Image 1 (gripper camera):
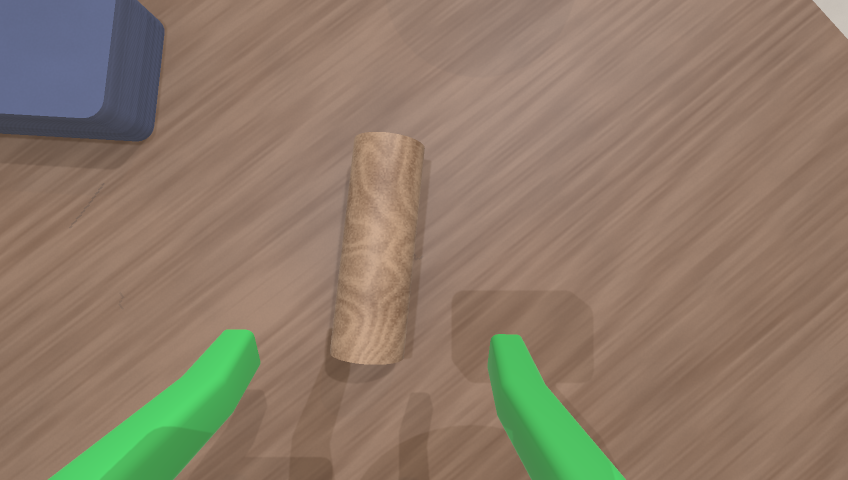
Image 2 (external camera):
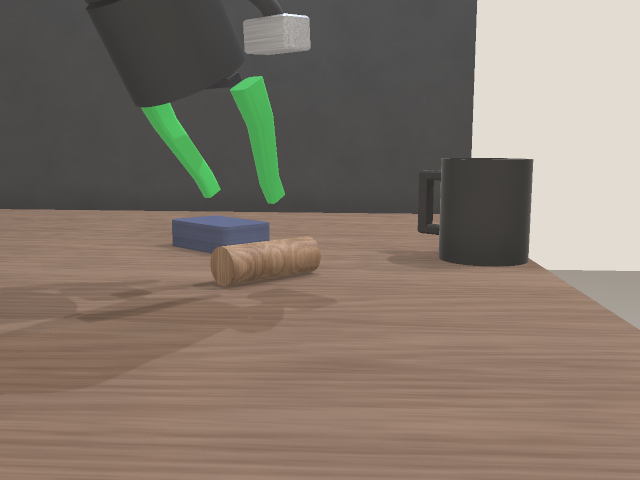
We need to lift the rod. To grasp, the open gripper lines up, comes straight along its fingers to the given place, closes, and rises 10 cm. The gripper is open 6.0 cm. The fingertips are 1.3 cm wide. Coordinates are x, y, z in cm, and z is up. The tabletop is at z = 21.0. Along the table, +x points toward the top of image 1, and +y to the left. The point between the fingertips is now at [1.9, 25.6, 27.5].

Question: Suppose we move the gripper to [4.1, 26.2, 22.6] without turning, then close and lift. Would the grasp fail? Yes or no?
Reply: No
